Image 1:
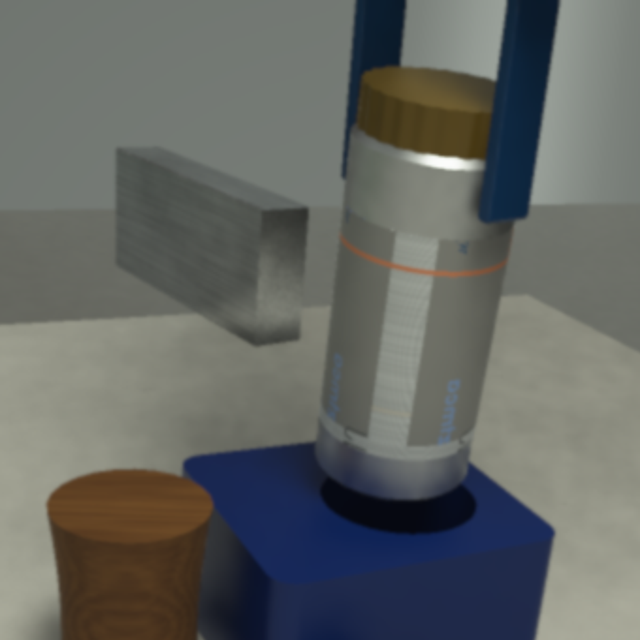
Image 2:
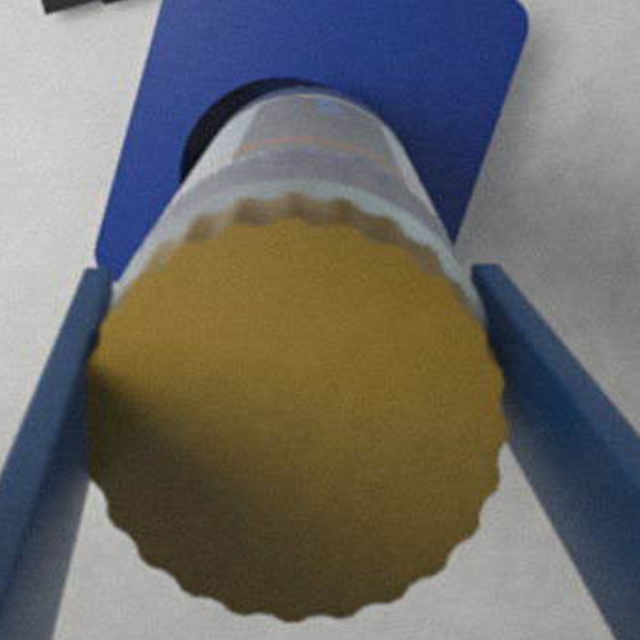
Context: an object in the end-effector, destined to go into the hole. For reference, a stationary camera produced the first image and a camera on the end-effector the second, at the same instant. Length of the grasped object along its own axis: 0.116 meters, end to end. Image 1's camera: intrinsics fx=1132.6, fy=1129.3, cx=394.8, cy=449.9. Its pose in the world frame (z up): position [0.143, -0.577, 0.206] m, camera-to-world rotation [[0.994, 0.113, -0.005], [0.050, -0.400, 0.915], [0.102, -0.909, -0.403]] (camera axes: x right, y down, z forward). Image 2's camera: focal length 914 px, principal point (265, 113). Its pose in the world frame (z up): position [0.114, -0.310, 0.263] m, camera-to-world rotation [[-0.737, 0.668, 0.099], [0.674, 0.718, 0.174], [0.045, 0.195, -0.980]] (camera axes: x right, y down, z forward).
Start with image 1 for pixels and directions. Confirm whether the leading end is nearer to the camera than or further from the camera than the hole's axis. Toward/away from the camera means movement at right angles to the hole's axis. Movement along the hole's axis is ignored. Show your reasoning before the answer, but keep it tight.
Image 1: leading end at (390, 462), hole at (398, 496)
Image 2: leading end at (306, 188), hole at (281, 177)
Let g be the gap along the axis, d the offset away from image 1's camera, and s the offset to the right in image 1
s ≈ -3.7 mm
In image 1 it looks 10.4 mm out along the axis: 0.9 g + 0.44 d = 10.4
In image 2 it looks 3.8 mm out along the axis: 0.27 g + 0.84 d + 0.47 s = 3.8
Solving: g = 9.9 mm, d = 3.4 mm
Answer: further
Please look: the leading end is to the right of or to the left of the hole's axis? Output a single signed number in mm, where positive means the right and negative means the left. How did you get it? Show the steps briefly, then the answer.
Leading end at (390, 462), hole at (398, 496)
Gap along the axis ≈ 10.0 mm
Pushed straight in, it lands at (387, 490)
Its miss has a component of 11.8 px to the left
Scale that way ≈ 3.17 px/mm
Offset = 11.8 / 3.17 = 3.7 mm
Answer: -3.7
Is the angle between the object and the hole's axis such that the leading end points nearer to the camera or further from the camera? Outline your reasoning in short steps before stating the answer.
If it were straight, the object would be seen about 66° from end-on
It's seen about 59° from end-on
Its rear end leans 66 - 59 = 7° nearer to the camera, so its leading end points further from the camera
Answer: further
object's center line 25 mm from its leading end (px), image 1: (401, 392)
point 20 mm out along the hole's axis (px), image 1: (405, 438)
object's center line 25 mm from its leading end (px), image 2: (304, 215)
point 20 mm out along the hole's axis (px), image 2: (287, 201)
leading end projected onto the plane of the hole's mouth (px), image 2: (302, 177)
